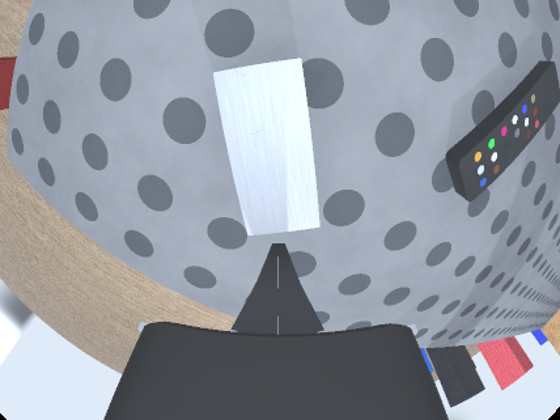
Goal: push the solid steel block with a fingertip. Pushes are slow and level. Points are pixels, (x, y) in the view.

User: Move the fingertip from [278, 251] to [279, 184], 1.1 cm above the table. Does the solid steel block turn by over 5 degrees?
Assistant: No
